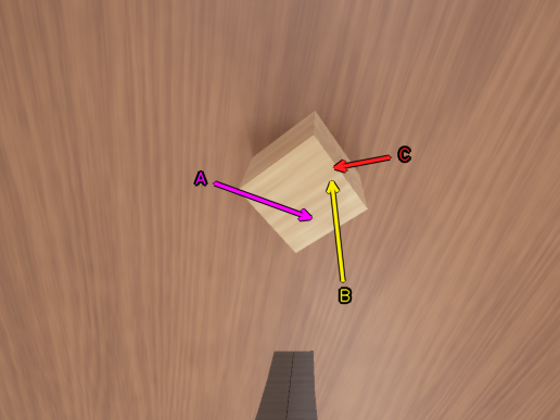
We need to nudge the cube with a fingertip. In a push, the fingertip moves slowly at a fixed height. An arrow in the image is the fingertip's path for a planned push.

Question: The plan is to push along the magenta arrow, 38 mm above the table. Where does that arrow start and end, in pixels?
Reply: From (215, 183) to (309, 217)

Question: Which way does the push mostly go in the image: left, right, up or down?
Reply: right

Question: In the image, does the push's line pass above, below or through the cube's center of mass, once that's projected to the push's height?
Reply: Below it

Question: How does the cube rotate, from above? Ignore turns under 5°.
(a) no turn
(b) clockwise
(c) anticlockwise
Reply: c
